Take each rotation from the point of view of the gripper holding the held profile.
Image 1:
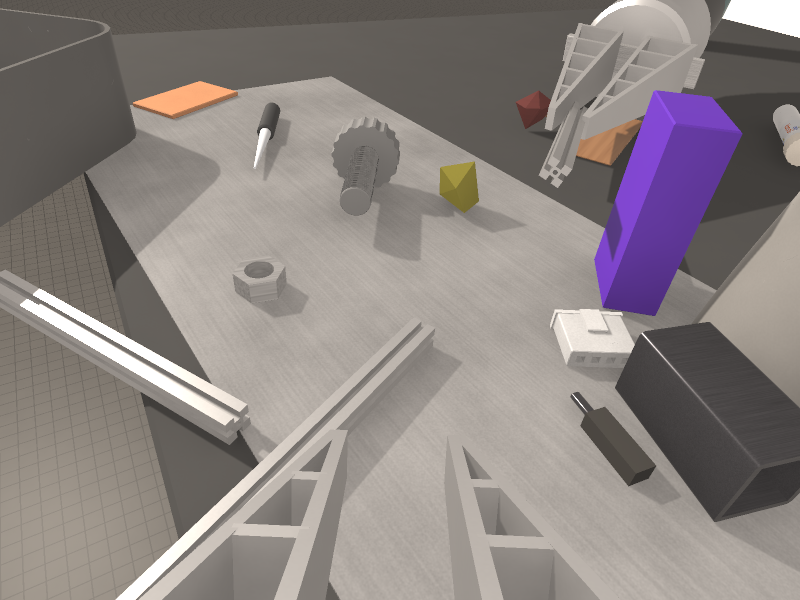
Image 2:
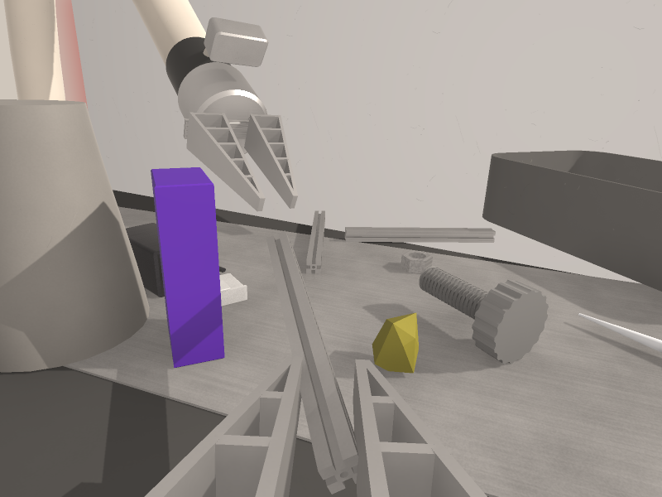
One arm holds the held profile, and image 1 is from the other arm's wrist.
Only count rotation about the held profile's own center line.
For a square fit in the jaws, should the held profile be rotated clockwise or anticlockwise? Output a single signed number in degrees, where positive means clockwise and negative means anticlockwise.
21
